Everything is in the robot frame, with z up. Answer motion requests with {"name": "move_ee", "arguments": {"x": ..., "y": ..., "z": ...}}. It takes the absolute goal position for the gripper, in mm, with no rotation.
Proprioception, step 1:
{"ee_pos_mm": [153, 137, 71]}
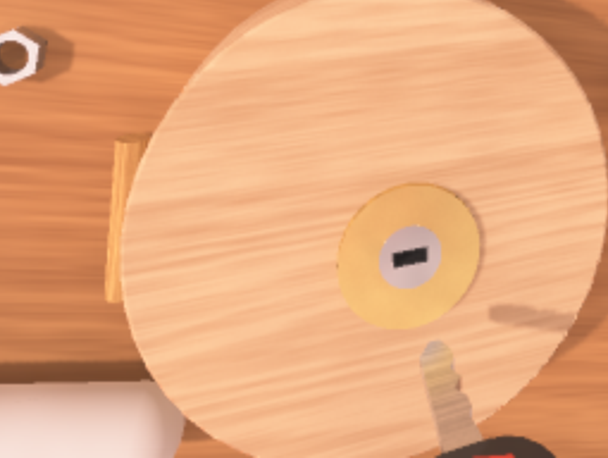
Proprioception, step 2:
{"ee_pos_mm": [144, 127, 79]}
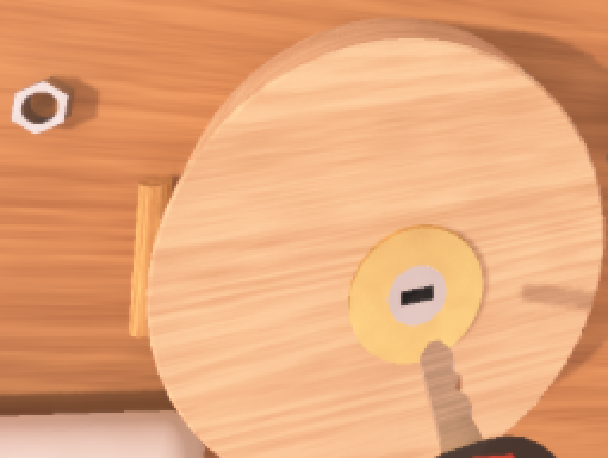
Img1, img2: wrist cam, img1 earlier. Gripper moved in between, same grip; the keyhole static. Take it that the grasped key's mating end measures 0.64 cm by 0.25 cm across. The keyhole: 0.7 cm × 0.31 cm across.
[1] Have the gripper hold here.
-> {"name": "move_ee", "arguments": {"x": 144, "y": 127, "z": 79}}
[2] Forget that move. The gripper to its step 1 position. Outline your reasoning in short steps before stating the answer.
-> Now at [144, 127, 79]
Move by [9, 10, -8]
x: 144 + 9 = 153
y: 127 + 10 = 137
z: 79 - 8 = 71
Answer: {"name": "move_ee", "arguments": {"x": 153, "y": 137, "z": 71}}
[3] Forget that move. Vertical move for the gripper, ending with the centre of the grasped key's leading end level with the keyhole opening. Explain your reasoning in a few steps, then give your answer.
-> Now at [144, 127, 79]
Move by [0, 0, -20]
x: 144 + 0 = 144
y: 127 + 0 = 127
z: 79 - 20 = 59
Answer: {"name": "move_ee", "arguments": {"x": 144, "y": 127, "z": 59}}
